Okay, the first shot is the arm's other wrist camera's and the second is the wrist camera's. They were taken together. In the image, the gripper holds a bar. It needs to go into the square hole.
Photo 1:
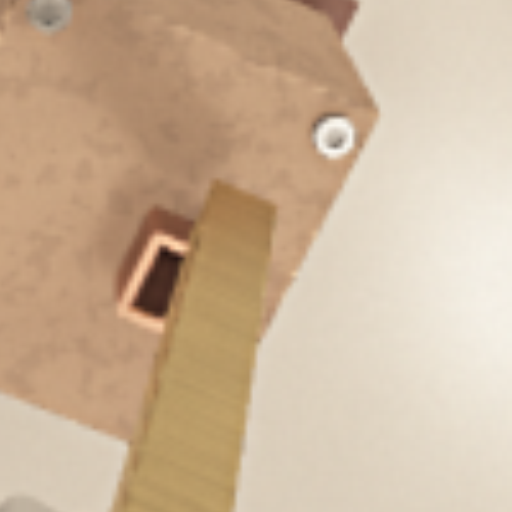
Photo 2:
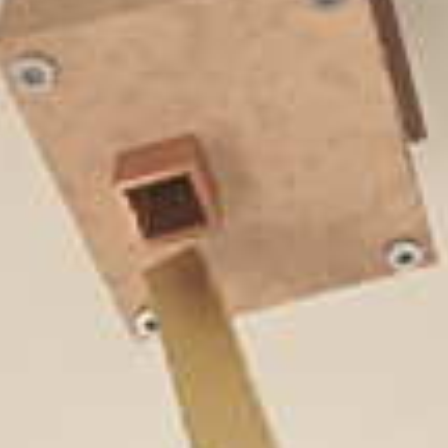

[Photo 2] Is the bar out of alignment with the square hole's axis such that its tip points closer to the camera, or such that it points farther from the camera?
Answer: Farther
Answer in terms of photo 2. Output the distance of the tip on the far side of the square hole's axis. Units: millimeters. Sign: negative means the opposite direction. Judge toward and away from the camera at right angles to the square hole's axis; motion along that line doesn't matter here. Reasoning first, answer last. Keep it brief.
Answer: Photo 2: tip at (181, 278), square hole at (166, 208)
Photo 1: tip at (233, 222), square hole at (178, 291)
Let g be the gap along the axis, d the offset away from photo 2's camera, and s the offset to the right in photo 2
s ≈ 2.7 mm
In photo 2 it looks 11.3 mm out along the axis: 0.61 g + 0.79 d - 0.01 s = 11.3
In photo 1 it looks -8.0 mm out along the axis: 0.5 g - 0.51 d - 0.7 s = -8.0
Solving: g = 1.3 mm, d = 13.3 mm
Answer: 13.3
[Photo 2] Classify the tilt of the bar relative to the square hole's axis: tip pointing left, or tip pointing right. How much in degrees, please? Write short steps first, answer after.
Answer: Tip at (181, 278)
30 mm back along its center line: (221, 403)
If it were straight, that would be at (177, 420)
The difference has a component of 43.0 px right
At about 7.08 px/mm, that's 43.0 / 7.08 = 6.1 mm
Its tail end leans asin(6.1 / 30) = 12° that way, so its tip points left
Answer: Left, 12°
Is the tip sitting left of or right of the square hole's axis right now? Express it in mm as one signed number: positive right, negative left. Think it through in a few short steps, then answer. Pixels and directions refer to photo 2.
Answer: Tip at (181, 278), square hole at (166, 208)
Gap along the axis ≈ 1.3 mm
Pushed straight in, it lands at (181, 273)
Its miss has a component of 16.6 px right
Scale that way ≈ 6.25 px/mm
Offset = 16.6 / 6.25 = 2.7 mm
Answer: 2.7
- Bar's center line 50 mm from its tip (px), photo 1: (193, 404)
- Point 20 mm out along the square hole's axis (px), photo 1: (191, 371)
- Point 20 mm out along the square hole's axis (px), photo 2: (162, 294)
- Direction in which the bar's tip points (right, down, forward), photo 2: [-0.32, -0.46, 0.83]
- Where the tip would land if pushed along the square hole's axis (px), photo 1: (232, 218)
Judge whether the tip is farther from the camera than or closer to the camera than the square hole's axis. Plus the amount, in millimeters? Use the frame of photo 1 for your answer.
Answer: Closer, 9.6 mm
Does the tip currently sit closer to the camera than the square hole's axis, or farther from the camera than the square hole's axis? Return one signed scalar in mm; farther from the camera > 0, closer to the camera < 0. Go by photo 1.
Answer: -9.6
